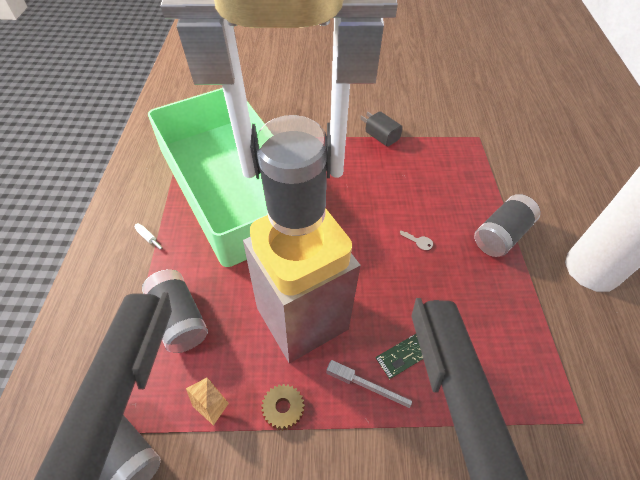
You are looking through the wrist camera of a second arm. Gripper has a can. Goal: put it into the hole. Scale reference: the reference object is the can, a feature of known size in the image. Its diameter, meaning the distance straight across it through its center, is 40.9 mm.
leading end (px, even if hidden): [296, 212]
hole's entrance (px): [296, 237]
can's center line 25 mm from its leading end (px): [295, 191]
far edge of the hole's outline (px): [295, 216]
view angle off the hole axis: 36°
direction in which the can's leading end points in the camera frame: [0.00, 0.51, 0.86]
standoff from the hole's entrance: 27.5 mm
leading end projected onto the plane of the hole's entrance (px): [297, 235]
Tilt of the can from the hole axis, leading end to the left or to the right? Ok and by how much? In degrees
1° right
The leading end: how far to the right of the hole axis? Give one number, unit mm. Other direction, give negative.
1.0
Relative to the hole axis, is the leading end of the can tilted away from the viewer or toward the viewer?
away
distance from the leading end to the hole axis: 1.9 mm
